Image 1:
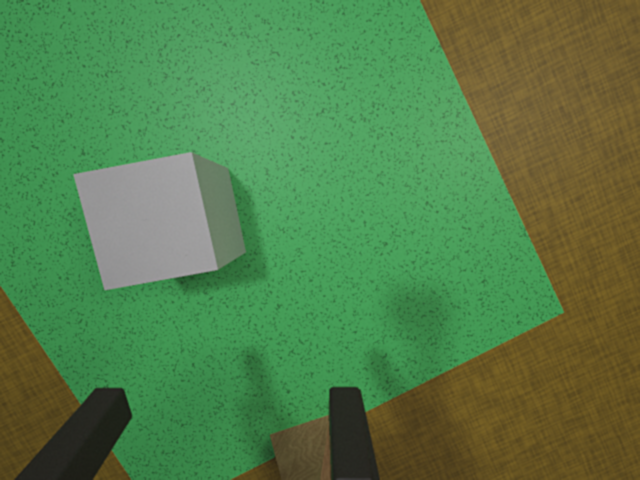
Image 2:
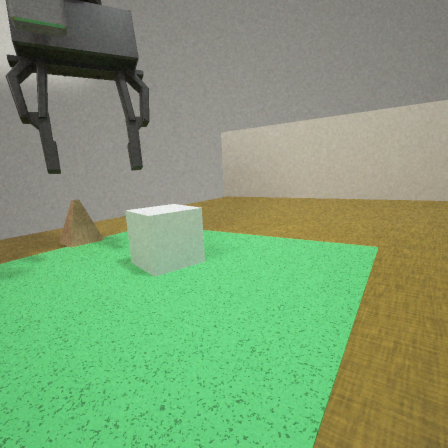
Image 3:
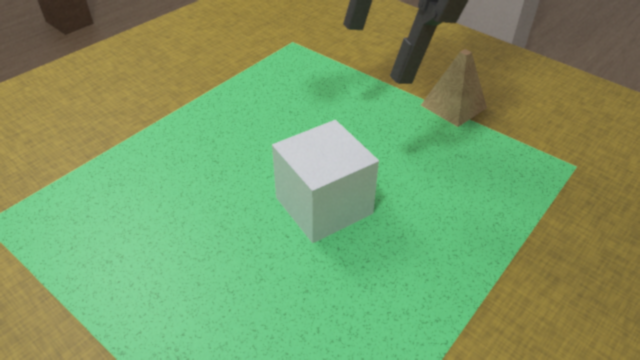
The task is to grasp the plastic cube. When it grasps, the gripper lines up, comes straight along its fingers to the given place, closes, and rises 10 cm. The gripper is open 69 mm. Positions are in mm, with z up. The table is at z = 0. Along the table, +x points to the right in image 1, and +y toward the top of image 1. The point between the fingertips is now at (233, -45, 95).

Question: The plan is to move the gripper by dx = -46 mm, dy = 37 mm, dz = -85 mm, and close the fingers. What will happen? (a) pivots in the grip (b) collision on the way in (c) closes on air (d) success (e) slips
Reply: d

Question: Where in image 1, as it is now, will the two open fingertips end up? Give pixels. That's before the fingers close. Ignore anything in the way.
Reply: (137, 257) and (250, 256)

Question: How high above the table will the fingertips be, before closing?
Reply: 11 mm
